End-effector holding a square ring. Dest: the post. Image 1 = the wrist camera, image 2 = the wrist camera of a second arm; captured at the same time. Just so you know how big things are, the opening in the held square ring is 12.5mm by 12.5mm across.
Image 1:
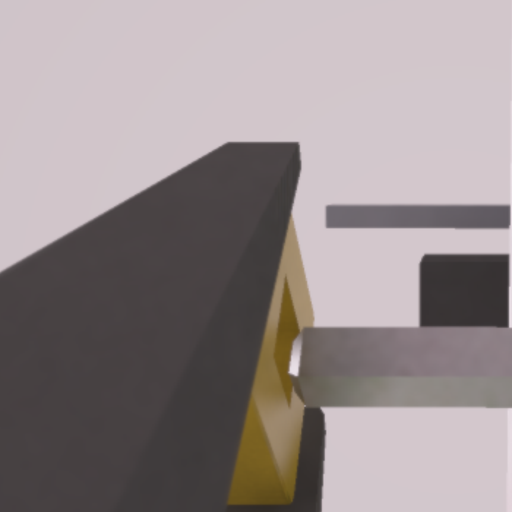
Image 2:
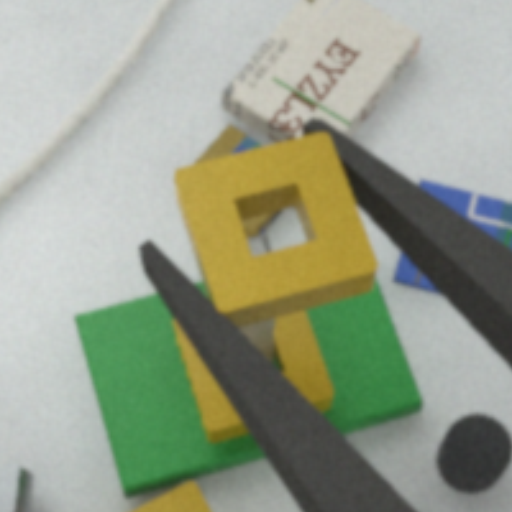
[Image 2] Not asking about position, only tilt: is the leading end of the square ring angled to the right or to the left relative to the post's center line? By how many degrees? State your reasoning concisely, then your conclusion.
Leading end at (273, 242)
10 mm back along its center line: (275, 217)
If it were straight, that would be at (274, 217)
The difference has a component of 0.3 px to the right
At about 5.39 px/mm, that's 0.3 / 5.39 = 0.1 mm
Its rear end leans asin(0.1 / 10) = 1° that way, so its leading end points to the left
Answer: left, 1°

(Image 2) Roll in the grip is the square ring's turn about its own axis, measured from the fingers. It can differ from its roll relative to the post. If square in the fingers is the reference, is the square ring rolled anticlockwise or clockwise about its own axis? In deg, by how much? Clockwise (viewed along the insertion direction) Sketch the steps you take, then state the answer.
Across its leading end, its midline runs from (196, 262) to (349, 222)
Square in the fingers, that would run from (212, 289) to (332, 196)
So it's rolled about 24° clockwise
Answer: clockwise, 24°

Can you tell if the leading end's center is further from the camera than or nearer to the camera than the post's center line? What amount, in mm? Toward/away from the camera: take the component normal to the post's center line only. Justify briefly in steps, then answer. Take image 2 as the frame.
Image 2: leading end at (273, 242), post at (253, 252)
Image 1: leading end at (287, 342), post at (294, 367)
Let g be the gap along the axis, d the offset away from image 2's camera, and s the offset to the right in image 2
s ≈ 3.8 mm
In image 2 it looks 2.0 mm out along the axis: 0.45 g + 0.89 d - 0.02 s = 2.0
In image 1 it looks 0.8 mm out along the axis: 0.98 g - 0.05 d + 0.18 s = 0.8
Solving: g = 0.2 mm, d = 2.2 mm
Answer: further, 2.2 mm

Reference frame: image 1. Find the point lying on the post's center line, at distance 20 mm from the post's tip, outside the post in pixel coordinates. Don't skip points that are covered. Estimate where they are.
(140, 366)

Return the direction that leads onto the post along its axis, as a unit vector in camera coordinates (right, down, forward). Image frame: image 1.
[1.00, 0.00, -0.01]

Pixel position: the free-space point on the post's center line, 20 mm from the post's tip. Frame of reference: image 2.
(254, 201)

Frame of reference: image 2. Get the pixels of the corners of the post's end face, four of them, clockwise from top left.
(238, 245), (261, 238), (268, 259), (245, 265)

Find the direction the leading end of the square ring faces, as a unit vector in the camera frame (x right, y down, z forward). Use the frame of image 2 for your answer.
[-0.05, 0.34, 0.94]

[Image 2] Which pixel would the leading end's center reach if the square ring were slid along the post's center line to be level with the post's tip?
(273, 242)

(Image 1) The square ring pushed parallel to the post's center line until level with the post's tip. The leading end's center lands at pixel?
(289, 342)
